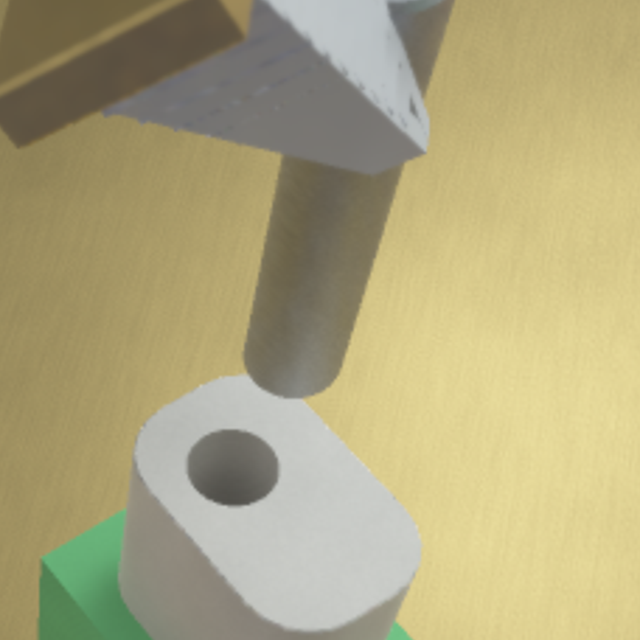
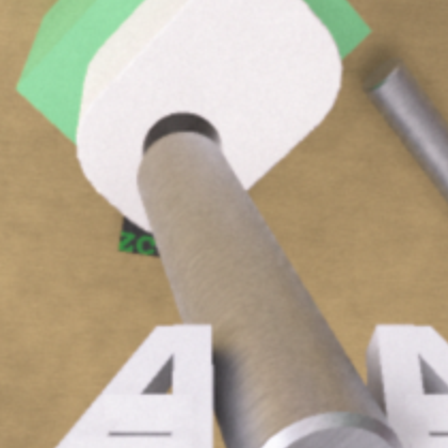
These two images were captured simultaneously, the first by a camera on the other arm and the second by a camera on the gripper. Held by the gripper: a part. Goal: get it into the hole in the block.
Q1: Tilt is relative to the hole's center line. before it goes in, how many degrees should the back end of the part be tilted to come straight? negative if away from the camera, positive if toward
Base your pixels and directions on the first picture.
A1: -6°
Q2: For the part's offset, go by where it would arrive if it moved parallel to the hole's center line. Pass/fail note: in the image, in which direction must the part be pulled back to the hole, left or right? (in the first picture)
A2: Left
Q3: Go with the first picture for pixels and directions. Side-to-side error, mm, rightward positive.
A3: 4.8 mm
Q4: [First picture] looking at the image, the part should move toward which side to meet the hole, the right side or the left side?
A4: the left side
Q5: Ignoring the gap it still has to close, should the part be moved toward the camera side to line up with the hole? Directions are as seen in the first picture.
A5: Yes
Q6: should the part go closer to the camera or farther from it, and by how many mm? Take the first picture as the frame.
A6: closer to the camera, 1.9 mm
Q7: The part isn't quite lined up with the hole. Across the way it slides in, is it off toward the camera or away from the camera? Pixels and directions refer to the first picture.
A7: away
